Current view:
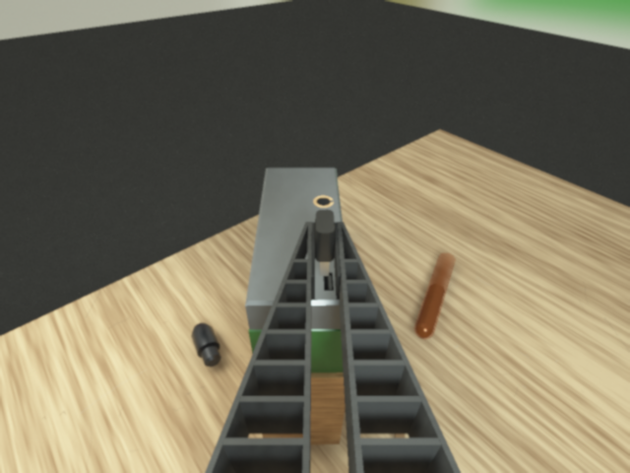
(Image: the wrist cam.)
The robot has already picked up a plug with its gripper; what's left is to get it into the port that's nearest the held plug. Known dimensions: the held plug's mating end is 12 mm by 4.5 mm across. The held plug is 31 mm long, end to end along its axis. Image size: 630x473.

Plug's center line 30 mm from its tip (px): (324, 223)
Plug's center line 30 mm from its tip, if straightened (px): (326, 217)

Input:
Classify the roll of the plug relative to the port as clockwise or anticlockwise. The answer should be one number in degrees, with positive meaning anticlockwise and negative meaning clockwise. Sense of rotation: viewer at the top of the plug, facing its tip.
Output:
-1
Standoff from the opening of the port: 10.0 mm
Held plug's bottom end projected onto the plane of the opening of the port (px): (323, 279)

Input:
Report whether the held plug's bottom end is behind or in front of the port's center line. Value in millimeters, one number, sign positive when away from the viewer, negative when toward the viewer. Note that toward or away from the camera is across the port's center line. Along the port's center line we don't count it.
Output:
0.9

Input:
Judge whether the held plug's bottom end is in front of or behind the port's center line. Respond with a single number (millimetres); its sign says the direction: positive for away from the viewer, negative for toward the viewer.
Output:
0.9

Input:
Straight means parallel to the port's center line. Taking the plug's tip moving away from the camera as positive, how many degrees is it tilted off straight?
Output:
7°

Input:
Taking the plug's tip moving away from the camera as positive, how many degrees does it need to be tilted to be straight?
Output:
-7°
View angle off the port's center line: 42 deg
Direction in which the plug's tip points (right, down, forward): [0.00, 0.66, 0.75]
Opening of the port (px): (328, 281)
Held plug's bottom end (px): (323, 265)
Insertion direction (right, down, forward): [-0.01, 0.75, 0.66]
